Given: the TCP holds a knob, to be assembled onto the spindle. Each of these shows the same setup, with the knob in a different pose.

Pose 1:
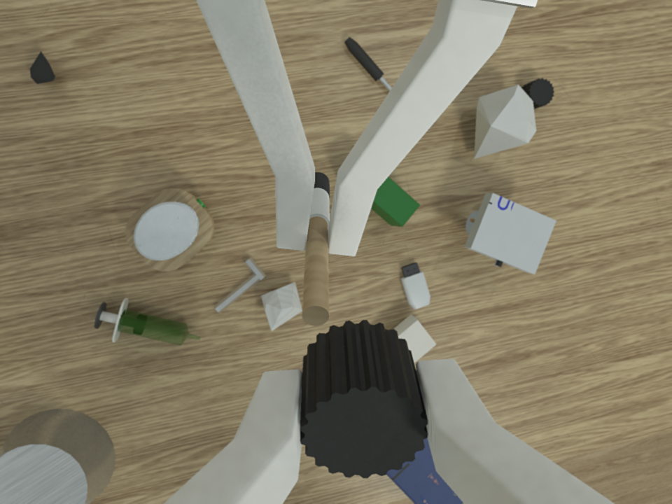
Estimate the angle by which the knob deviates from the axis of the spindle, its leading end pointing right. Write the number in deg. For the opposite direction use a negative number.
-1
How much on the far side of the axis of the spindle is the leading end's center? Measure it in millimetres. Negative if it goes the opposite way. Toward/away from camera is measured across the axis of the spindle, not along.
0
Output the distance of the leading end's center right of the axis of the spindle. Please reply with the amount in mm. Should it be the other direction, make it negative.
9
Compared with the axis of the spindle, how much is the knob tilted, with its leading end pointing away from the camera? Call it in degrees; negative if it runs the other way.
7
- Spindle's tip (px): (315, 316)
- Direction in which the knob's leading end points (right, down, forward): [-0.03, -0.48, 0.88]

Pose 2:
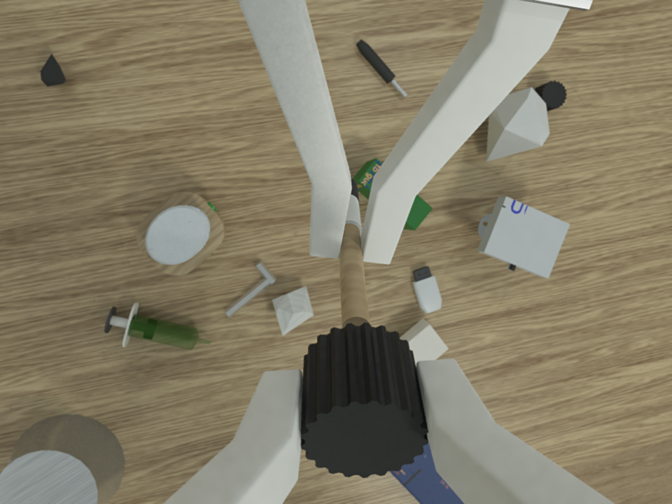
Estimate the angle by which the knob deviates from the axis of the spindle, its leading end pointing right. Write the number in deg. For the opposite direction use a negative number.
0
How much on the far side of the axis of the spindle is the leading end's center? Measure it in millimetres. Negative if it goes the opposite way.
0
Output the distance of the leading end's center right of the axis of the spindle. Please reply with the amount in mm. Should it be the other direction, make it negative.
0
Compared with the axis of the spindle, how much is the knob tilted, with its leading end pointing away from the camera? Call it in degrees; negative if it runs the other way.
0
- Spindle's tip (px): (355, 327)
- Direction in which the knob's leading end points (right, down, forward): [-0.02, -0.58, 0.81]

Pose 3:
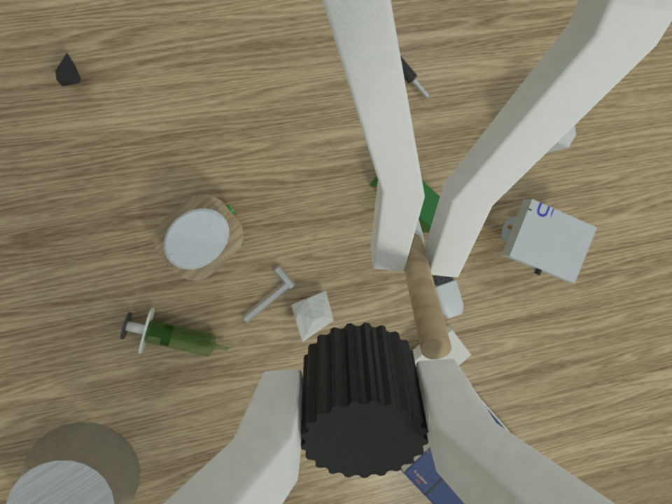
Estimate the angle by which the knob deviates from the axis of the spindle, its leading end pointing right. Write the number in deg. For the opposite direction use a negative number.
0
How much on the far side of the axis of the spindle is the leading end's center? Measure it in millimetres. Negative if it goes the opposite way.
0
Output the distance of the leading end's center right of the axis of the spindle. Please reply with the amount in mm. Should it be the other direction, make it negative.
-16
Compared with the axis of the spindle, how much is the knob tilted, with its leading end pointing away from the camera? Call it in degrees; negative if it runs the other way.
0
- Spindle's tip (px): (436, 349)
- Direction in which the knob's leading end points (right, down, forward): [-0.02, -0.58, 0.81]

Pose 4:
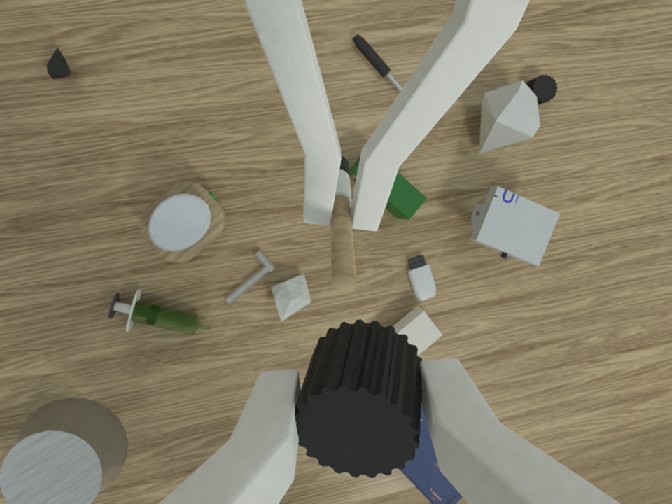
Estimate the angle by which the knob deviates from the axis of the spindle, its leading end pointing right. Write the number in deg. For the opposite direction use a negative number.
11
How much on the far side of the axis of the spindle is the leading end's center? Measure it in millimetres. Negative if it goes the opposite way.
1
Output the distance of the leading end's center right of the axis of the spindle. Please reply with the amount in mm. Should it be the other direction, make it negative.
4
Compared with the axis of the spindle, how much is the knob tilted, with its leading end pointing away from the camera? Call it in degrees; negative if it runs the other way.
7
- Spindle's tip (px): (344, 282)
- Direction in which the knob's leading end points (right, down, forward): [0.18, -0.49, 0.86]

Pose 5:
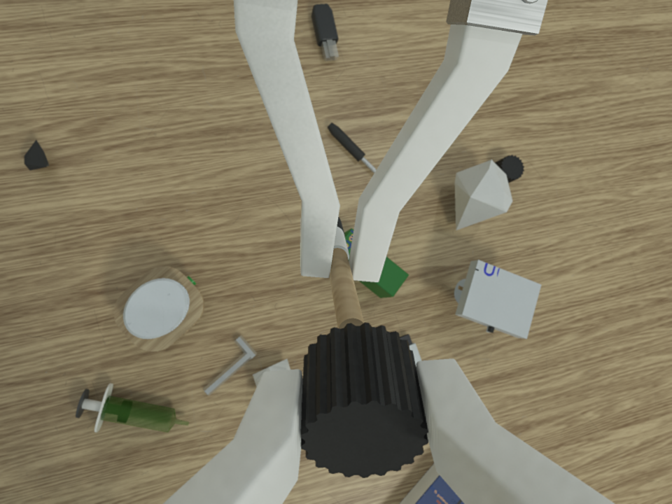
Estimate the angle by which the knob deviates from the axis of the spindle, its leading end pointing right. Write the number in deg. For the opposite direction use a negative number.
6
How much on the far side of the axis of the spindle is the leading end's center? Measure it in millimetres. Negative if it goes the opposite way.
0
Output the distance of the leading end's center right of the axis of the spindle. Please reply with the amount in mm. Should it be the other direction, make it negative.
0
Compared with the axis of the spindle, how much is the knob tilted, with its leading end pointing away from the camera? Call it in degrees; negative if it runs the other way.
-10
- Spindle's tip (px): (351, 329)
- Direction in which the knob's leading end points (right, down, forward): [-0.02, -0.58, 0.81]

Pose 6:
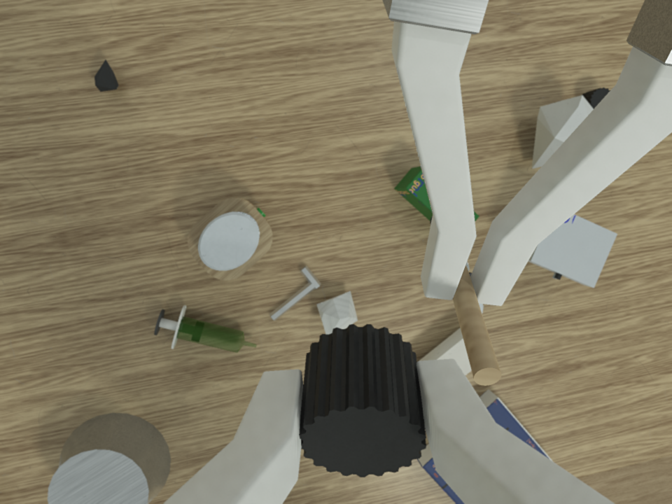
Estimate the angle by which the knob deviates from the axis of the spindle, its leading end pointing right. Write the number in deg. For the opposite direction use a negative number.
2
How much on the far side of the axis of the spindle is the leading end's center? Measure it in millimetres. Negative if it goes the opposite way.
-18
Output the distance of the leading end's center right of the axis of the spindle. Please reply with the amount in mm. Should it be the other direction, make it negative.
-26
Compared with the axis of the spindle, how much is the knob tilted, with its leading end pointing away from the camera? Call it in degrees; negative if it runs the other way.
-1
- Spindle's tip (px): (487, 376)
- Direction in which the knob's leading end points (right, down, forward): [0.03, -0.62, 0.78]

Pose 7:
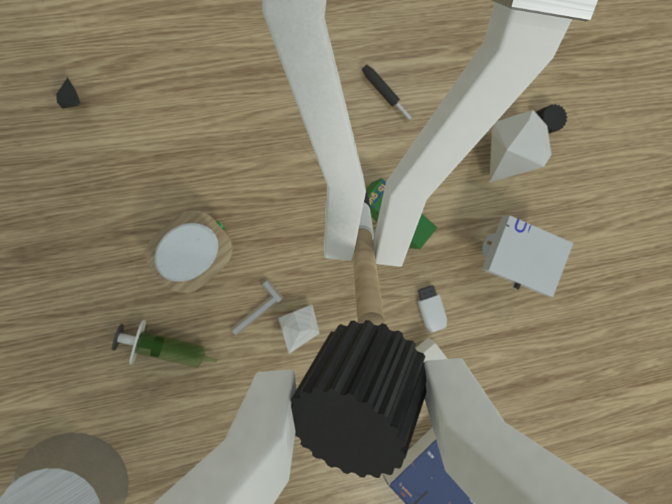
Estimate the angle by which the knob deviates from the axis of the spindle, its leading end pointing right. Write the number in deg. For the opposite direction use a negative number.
23
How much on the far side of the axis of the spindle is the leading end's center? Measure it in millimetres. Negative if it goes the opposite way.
-1
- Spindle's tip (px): (371, 322)
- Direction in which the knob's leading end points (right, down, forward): [0.37, -0.52, 0.77]
